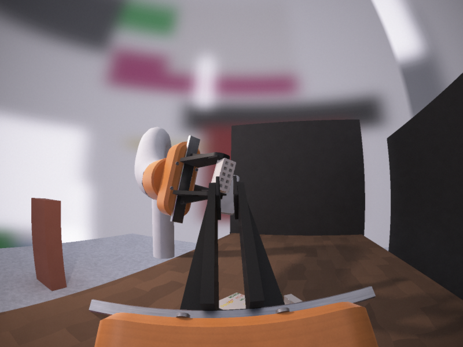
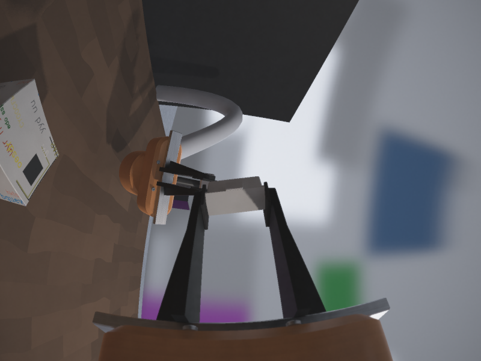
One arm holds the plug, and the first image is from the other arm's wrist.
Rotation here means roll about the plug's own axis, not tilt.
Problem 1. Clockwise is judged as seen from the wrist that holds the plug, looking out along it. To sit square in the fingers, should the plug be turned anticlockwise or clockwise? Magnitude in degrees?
4.5° clockwise
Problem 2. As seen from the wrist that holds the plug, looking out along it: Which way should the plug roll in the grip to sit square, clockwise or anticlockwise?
clockwise
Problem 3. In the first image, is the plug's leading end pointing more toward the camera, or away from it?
toward
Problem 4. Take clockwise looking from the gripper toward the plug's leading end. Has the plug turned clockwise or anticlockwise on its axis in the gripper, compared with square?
anticlockwise
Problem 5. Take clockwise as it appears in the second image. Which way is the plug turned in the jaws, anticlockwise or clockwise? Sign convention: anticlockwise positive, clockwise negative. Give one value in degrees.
4.5
